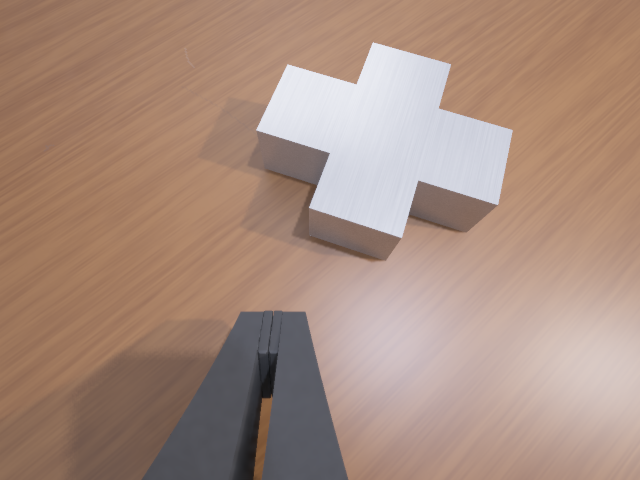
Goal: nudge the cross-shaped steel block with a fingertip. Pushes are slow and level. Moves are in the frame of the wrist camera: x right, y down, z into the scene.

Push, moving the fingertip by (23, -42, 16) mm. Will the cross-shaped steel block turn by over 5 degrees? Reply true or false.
false

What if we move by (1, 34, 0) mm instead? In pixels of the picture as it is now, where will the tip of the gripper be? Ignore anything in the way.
(279, 450)

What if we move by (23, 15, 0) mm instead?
(353, 384)

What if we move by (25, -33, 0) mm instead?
(361, 219)

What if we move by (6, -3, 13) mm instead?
(297, 315)

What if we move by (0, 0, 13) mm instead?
(279, 323)

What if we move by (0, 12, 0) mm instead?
(274, 374)

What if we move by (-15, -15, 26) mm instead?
(241, 271)
